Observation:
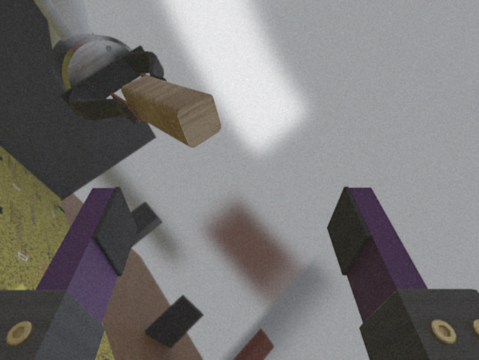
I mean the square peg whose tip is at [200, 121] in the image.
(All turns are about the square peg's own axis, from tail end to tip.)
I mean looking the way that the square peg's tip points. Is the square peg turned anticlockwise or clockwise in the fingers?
anticlockwise

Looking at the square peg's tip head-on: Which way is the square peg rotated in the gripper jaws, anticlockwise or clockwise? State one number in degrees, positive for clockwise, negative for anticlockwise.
9

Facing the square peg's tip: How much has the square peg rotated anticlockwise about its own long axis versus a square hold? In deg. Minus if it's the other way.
-9

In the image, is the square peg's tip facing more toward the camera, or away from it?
toward

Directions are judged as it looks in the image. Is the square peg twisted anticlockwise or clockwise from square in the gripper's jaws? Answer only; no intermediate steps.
clockwise
